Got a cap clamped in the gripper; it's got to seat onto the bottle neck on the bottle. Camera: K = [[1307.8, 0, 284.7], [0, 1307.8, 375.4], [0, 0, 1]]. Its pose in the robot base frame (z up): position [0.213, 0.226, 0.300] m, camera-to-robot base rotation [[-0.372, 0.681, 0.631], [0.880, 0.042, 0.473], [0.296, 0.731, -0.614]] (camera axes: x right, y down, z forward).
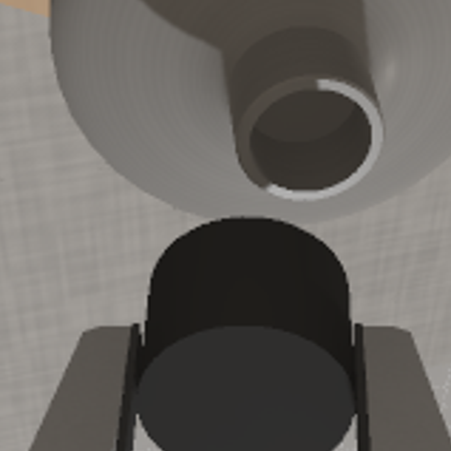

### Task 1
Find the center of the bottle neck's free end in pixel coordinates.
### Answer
(311,142)
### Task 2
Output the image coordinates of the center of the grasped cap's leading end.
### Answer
(249,295)
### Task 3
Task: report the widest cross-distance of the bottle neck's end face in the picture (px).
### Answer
145 px
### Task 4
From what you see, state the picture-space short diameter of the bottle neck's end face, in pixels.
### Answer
118 px
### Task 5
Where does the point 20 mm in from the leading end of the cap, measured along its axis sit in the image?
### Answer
(246,404)
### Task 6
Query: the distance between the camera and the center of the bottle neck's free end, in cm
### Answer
17.6 cm
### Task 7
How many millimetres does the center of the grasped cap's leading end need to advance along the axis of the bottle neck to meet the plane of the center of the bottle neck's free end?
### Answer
15.8 mm
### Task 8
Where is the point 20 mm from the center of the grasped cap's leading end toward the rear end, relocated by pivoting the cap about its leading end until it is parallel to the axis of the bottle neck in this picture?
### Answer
(265,406)
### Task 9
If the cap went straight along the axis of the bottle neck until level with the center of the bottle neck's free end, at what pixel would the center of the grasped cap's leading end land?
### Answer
(238,219)
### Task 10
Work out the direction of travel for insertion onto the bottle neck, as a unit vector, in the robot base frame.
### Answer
[0.00, 0.20, -0.98]
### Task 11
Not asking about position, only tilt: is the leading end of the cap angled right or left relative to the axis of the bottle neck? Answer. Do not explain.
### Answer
Right
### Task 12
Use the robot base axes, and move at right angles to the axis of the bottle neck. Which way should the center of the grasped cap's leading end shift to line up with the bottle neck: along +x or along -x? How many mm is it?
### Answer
-x, 15.0 mm
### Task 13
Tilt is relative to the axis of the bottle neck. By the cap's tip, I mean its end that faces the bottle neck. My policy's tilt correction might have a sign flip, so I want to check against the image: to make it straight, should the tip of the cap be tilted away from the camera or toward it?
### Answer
The tip should be tilted toward the camera.
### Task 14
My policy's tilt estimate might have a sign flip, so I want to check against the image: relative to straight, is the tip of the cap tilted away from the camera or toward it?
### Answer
The tip is tilted away from the camera.
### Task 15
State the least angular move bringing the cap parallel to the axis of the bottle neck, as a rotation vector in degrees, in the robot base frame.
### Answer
[-7, -1, 0]
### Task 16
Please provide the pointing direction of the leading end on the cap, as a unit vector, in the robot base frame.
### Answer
[-0.02, 0.31, -0.95]
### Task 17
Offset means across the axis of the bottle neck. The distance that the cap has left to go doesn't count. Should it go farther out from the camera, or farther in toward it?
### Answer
Farther in toward the camera, 10.7 mm.
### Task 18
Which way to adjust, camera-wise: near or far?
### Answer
Near.
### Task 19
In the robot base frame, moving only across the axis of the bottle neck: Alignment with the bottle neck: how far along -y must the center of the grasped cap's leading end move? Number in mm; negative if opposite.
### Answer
-4.6
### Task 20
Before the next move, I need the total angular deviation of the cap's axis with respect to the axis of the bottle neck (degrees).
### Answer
7°
